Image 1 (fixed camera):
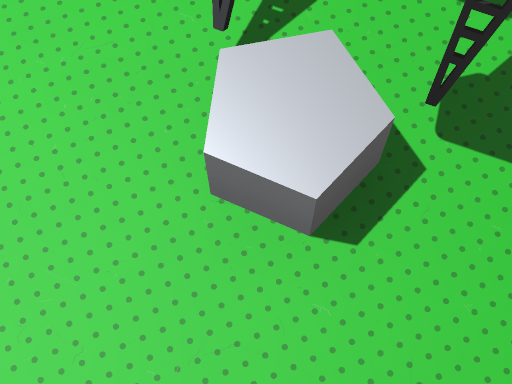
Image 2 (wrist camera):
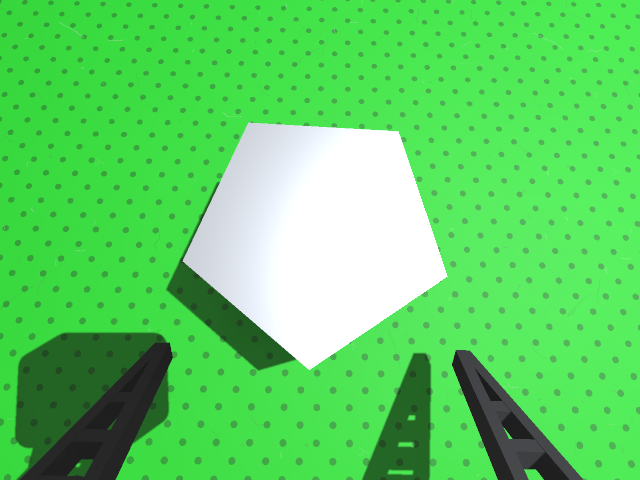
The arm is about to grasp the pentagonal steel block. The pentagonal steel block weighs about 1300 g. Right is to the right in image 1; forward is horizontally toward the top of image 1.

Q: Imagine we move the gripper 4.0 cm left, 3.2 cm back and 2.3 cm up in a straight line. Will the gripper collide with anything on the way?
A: Yes
